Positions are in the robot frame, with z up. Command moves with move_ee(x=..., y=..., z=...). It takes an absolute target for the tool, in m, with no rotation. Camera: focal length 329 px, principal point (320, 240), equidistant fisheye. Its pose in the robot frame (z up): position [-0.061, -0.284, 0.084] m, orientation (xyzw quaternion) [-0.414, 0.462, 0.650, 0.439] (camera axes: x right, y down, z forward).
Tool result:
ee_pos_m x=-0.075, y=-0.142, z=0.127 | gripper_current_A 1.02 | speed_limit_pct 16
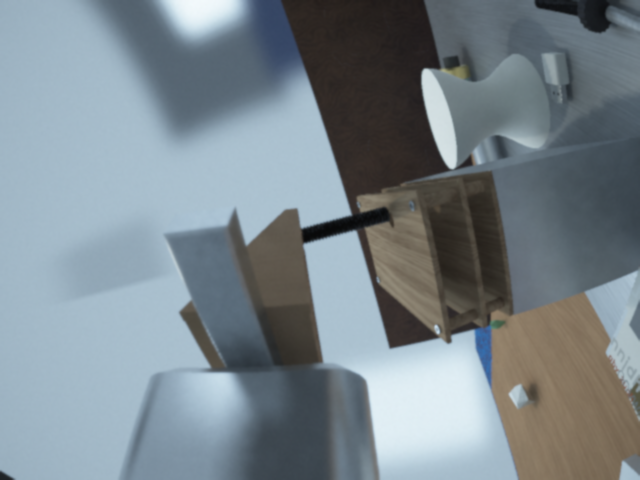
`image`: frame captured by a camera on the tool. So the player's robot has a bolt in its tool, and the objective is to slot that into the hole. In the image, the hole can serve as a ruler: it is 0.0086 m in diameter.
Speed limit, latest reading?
16%
